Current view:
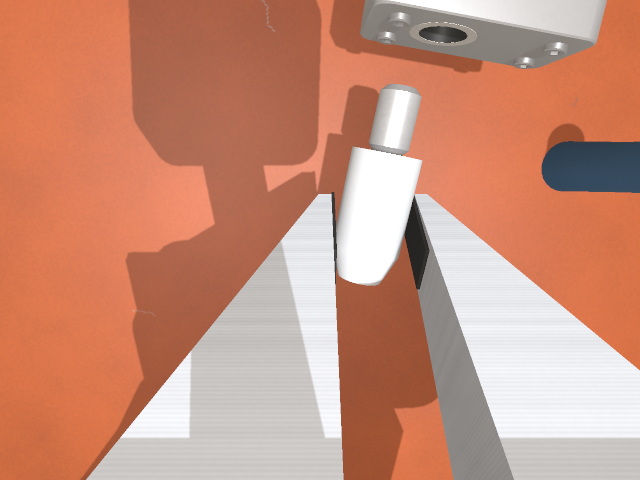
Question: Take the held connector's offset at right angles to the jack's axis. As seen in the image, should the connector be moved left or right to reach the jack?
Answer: Right
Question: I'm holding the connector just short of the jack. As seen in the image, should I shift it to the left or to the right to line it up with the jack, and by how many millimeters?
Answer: To the right, 6.1 mm
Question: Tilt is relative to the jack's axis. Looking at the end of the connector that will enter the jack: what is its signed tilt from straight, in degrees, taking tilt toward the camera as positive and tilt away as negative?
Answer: 2°
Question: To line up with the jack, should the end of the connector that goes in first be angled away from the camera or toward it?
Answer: away
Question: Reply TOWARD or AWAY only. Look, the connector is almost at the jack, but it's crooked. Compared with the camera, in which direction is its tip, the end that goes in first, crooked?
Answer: TOWARD
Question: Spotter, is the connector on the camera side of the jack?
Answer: No
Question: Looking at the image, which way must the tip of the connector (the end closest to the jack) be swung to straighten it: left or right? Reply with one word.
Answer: left
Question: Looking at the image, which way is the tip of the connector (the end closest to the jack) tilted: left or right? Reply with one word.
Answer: right
